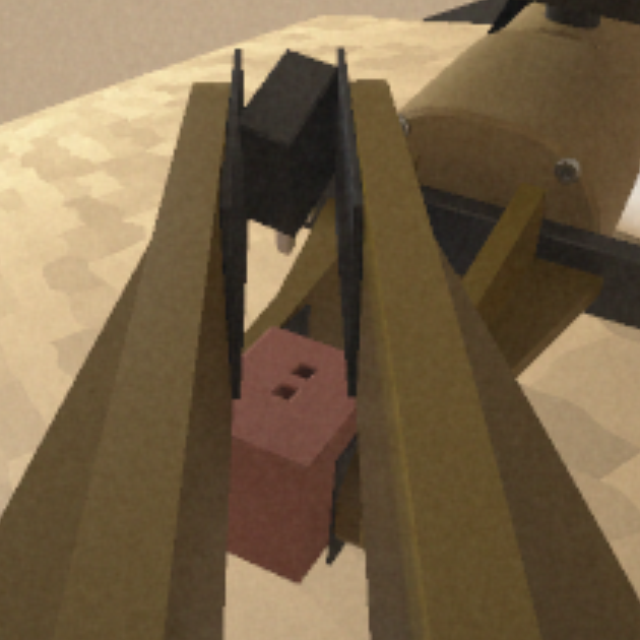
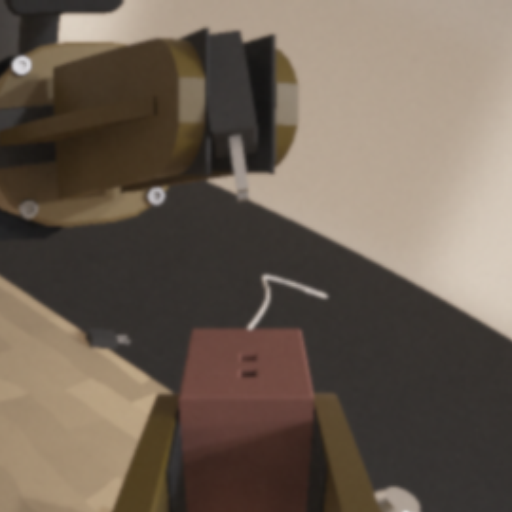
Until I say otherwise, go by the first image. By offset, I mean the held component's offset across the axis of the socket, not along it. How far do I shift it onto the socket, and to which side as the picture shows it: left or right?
1.0 mm to the right

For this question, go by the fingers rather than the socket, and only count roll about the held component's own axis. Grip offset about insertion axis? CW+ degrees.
+28°

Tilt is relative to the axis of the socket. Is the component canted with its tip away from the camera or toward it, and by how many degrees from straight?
Tip away from the camera, 26°

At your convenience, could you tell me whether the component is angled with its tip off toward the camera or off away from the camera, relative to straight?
Away

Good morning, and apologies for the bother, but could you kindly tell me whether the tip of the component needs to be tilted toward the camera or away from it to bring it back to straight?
Toward

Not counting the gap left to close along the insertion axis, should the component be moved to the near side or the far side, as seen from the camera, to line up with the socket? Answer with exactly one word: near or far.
far

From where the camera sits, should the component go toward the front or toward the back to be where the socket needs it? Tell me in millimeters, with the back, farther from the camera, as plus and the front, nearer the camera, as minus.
+3.6 mm

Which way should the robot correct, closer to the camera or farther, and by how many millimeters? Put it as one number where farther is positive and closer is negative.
+3.6 mm

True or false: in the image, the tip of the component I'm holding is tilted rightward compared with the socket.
True
